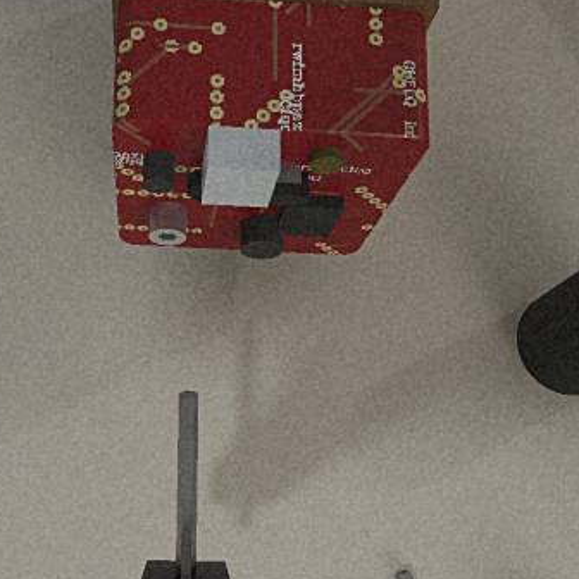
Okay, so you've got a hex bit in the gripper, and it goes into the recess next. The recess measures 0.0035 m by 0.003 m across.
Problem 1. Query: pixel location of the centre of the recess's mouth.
x=167, y=237
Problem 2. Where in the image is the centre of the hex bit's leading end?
x=188, y=392
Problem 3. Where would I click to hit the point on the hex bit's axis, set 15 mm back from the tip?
x=187, y=483
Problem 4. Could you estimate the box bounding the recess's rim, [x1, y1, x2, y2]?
[157, 233, 177, 241]
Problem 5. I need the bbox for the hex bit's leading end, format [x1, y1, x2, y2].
[179, 390, 198, 394]
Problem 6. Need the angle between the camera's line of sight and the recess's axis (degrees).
65
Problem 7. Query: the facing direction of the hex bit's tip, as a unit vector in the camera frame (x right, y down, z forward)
[0.01, -0.99, 0.14]
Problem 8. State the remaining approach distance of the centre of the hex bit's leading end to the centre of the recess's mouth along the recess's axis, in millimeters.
27.9 mm
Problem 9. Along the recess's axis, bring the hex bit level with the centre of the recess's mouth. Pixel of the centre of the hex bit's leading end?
x=192, y=232
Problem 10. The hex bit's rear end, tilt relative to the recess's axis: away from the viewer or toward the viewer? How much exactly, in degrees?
1° away
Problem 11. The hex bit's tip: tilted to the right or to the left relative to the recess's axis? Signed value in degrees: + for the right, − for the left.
0
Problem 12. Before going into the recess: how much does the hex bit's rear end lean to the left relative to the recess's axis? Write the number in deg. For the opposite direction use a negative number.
0
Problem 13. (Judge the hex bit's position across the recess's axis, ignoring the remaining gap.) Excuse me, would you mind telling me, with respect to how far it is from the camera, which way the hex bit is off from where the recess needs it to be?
Too near the camera
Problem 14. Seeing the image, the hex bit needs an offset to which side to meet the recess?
The left
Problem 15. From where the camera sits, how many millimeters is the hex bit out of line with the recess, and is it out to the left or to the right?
4.2 mm, to the right
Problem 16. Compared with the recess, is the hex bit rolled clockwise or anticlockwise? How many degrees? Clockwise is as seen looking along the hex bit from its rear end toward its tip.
Hard to tell from this view: probably between 25° clockwise and 15° anticlockwise. I'd look again from closer, or from another side.
